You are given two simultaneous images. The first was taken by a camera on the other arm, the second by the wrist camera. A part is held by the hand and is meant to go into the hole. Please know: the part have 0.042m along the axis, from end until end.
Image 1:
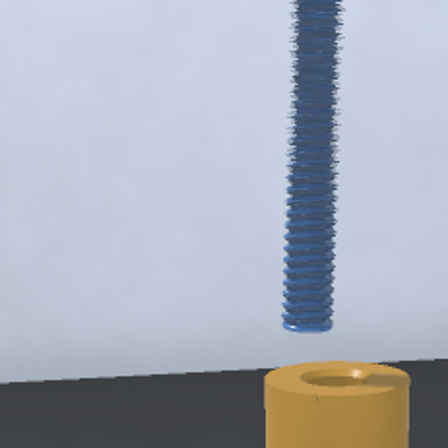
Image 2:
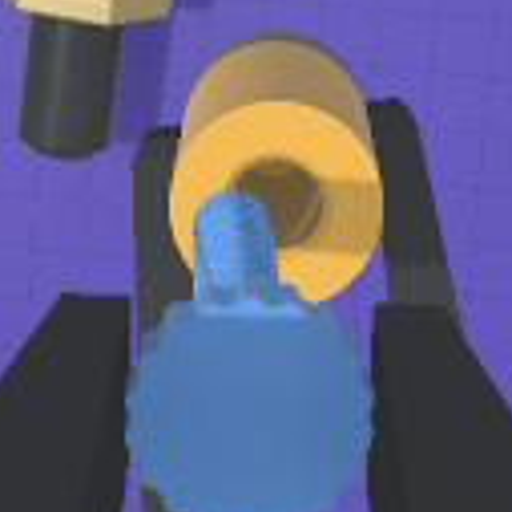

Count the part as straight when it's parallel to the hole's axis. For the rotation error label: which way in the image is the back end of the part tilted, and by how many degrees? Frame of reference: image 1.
Right, 2°

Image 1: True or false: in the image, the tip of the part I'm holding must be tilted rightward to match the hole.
True

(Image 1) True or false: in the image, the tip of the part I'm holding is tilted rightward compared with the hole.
False

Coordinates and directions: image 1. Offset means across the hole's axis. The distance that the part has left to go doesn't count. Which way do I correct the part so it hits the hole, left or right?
right
